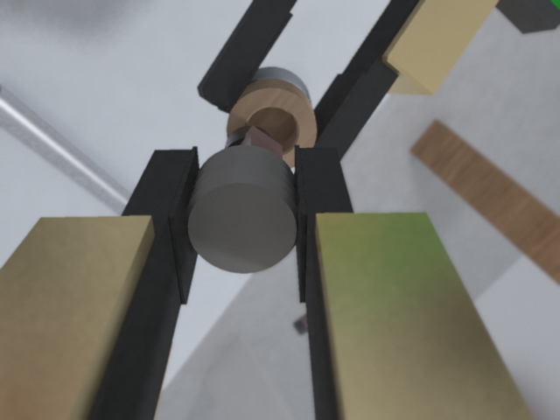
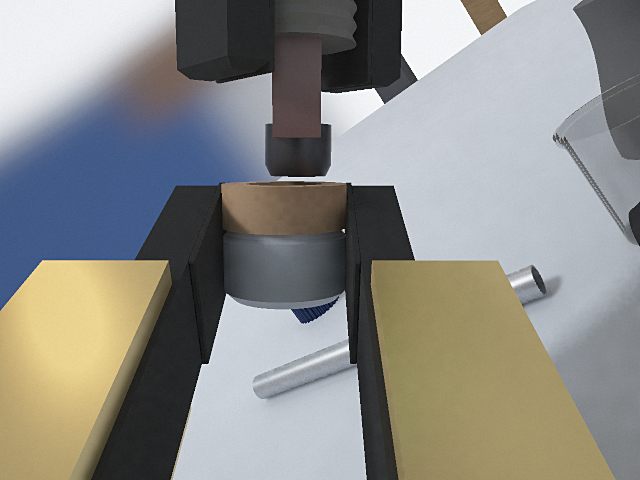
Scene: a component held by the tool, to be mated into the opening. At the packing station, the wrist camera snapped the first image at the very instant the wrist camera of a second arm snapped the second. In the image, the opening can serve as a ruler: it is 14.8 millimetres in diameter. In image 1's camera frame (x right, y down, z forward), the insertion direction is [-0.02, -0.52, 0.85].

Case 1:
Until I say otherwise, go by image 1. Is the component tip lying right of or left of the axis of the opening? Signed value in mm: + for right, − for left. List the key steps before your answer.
Tip at [250, 146], opening at [271, 132]
Gap along the axis ≈ 1.4 mm
Pushed straight in, it lands at [250, 144]
Its miss has a component of 20.1 px left
Scale that way ≈ 3.46 px/mm
Offset = 20.1 / 3.46 = 5.8 mm
Final answer: -5.8
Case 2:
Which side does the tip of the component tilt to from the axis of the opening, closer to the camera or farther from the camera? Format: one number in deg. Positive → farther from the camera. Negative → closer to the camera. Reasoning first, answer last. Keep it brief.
Tip at [250, 146]
30 mm back along its center line: [245, 197]
If it were straight, that would be at [246, 198]
The difference has a component of 0.6 px closer to the camera
At about 3.67 px/mm, that's 0.6 / 3.67 = 0.2 mm
Its tail end leans asin(0.2 / 30) = 0° that way
Final answer: 0
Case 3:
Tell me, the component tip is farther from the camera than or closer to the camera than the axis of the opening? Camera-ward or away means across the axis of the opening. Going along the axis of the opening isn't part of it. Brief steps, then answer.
Image 1: tip at [250, 146], opening at [271, 132]
Image 2: tip at [298, 175], opening at [284, 183]
Let g be the gap along the axis, d the offset away from image 1's camera, and s the offset to the right in image 1
s ≈ -5.8 mm
In image 1 it looks 4.0 mm out along the axis: 0.38 g + 0.92 d + 0.05 s = 4.0
In image 2 it looks 1.7 mm out along the axis: 1.0 g + 0.04 d - 0.02 s = 1.7
Solving: g = 1.4 mm, d = 4.1 mm
Final answer: farther
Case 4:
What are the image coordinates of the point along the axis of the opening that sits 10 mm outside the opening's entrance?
[271, 146]
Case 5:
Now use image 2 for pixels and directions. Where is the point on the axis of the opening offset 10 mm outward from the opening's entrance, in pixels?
[284, 135]
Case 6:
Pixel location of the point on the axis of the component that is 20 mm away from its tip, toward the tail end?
[298, 82]
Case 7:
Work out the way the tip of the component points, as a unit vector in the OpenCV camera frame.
[-0.01, 0.99, 0.15]
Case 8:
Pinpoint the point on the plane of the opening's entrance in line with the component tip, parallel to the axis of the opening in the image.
[298, 182]
